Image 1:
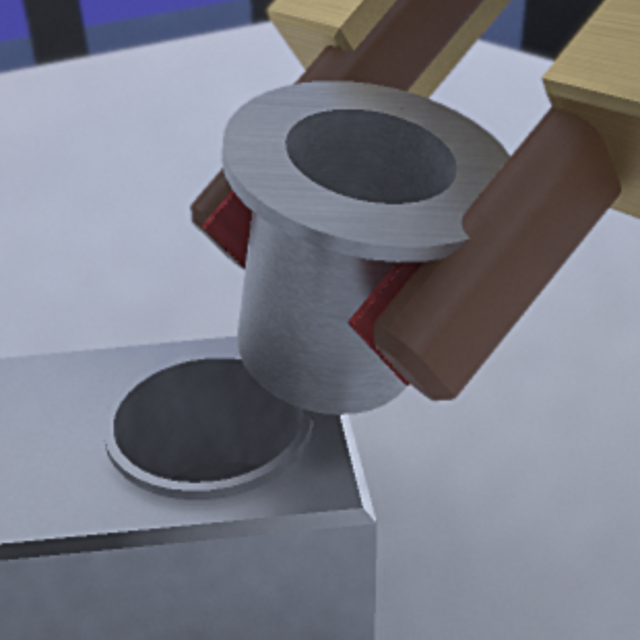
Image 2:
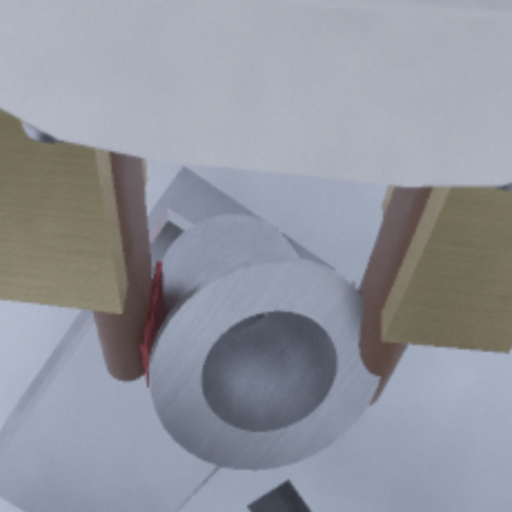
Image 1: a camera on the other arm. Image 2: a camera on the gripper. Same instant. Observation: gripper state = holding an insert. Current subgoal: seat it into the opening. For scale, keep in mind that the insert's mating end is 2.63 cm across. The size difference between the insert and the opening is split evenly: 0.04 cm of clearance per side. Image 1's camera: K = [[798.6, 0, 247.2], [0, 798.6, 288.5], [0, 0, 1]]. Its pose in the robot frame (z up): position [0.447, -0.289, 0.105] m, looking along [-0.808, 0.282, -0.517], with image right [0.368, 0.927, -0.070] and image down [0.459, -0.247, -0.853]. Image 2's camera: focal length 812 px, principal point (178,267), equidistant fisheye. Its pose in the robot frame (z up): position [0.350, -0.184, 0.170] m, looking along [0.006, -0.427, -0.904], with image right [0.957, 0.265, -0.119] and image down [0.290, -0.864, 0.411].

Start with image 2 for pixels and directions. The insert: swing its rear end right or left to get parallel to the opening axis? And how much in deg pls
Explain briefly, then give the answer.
Leading end at (228,282)
30 mm back along its center line: (266,364)
If it were straight, that would be at (216,368)
The difference has a component of 48.8 px right
At about 6.67 px/mm, that's 48.8 / 6.67 = 7.3 mm
Its rear end leans asin(7.3 / 30) = 14° that way, so its leading end points left
=> left, 14°
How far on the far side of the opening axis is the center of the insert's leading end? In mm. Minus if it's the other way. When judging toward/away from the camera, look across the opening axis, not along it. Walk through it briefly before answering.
Image 2: leading end at (228,282), opening at (204,353)
Image 1: leading end at (326,344), opening at (207,414)
Let g be the gap along the axis, d the offset away from image 2's camera, and s the offset to the right in image 2
s ≈ 2.4 mm
In image 2 it looks -13.5 mm out along the axis: 0.51 g + 0.86 d - 0.01 s = -13.5
In image 1 it looks 7.8 mm out along the axis: 0.77 g - 0.25 d - 0.59 s = 7.8
Solving: g = 5.8 mm, d = -19.1 mm
=> -19.1
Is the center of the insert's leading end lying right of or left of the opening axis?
right
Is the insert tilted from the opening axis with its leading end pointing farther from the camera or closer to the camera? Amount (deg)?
farther, 3°
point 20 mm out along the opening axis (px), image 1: (192,295)
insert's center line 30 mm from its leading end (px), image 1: (366,172)
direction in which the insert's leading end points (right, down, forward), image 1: [-0.10, 0.74, 0.66]
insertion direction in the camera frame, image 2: [0.12, -0.41, 0.90]
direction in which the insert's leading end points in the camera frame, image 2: [-0.13, -0.39, 0.91]
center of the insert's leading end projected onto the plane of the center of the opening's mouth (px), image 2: (230,269)
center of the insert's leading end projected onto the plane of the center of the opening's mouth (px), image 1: (326,375)
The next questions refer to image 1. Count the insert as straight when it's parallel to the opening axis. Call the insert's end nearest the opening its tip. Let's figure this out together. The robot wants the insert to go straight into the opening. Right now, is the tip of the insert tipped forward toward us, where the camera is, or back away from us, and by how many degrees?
Back away from us, 11 degrees.
